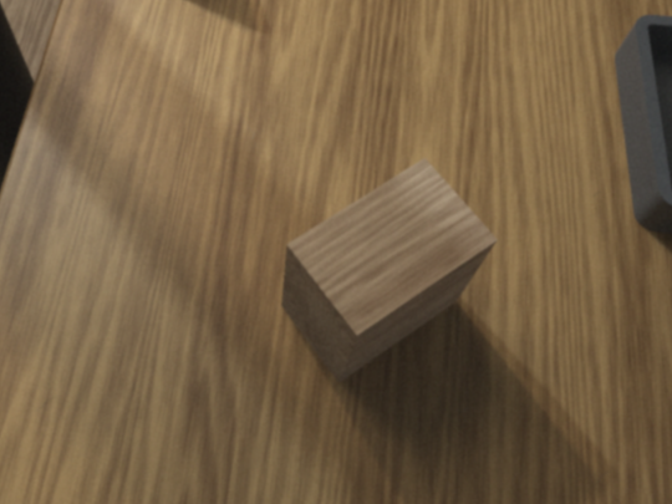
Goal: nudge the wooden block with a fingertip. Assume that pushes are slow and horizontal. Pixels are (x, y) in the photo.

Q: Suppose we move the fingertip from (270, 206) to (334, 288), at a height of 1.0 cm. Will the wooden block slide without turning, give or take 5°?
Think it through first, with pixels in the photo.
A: In the photo, it goes mostly down.
The center of mass is at (379, 275). Projected to the push's height, it's at (372, 294).
The push's line passes left of the center of mass.
Pushing down, left of the center of mass, turns it counterclockwise.
Answer: No.
